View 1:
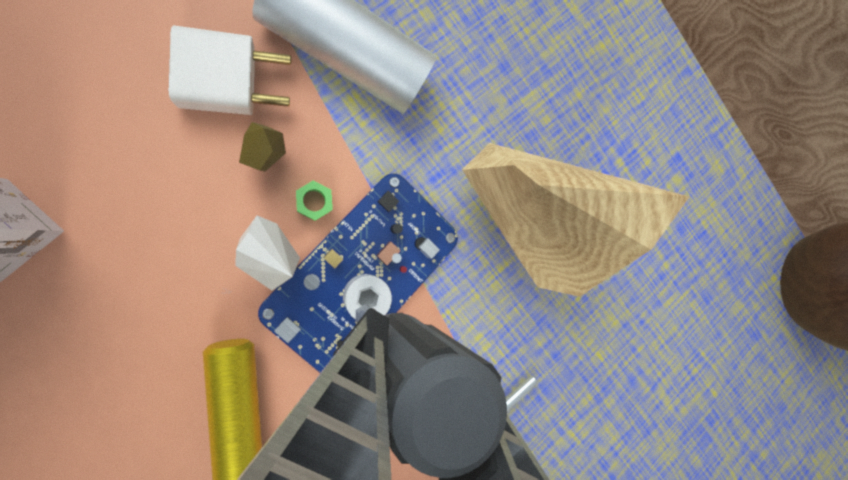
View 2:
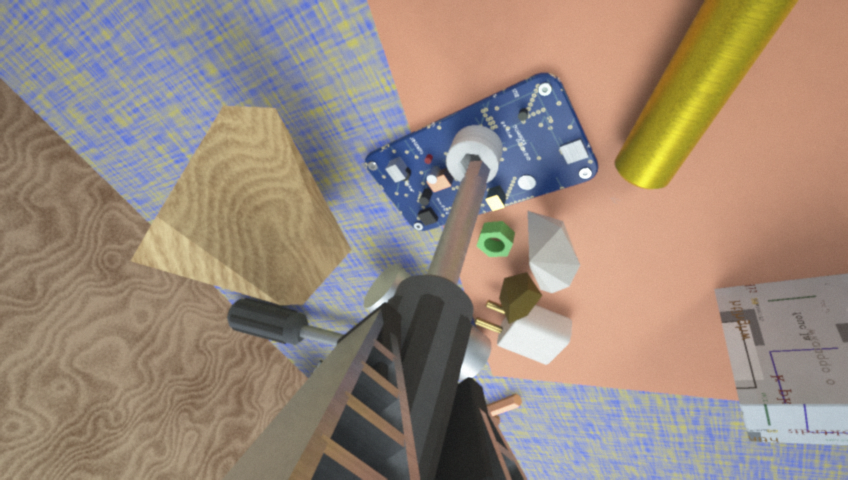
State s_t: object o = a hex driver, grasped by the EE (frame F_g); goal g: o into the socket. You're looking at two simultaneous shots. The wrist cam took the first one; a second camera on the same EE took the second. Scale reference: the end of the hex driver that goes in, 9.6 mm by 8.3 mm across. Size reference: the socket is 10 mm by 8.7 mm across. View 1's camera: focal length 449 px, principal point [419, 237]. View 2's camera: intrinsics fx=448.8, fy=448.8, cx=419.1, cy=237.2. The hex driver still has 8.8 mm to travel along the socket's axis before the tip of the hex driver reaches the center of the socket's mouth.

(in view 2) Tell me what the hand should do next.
Turn the hex driver 11.6 degrees clockwise, as seen from its back end. Move the hex driver 3.2 mm to the left and 5.4 mm further from the camera. Then slide it straight in.
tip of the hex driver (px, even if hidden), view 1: [364, 314]
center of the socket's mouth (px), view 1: [368, 299]
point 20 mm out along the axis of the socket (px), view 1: [376, 305]
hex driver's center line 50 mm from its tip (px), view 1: [385, 339]
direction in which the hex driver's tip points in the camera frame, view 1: [-0.26, 0.00, 0.97]
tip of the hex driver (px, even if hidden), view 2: [478, 169]
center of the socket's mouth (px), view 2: [471, 164]
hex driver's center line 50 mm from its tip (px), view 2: [447, 262]
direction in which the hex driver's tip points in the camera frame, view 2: [0.28, -0.68, 0.68]
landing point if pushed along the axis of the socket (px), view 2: [482, 156]
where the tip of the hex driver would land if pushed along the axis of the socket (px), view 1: [362, 311]
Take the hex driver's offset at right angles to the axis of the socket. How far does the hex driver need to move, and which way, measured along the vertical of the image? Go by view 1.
5.4 mm toward the top
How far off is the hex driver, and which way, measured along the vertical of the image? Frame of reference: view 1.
5.4 mm toward the bottom
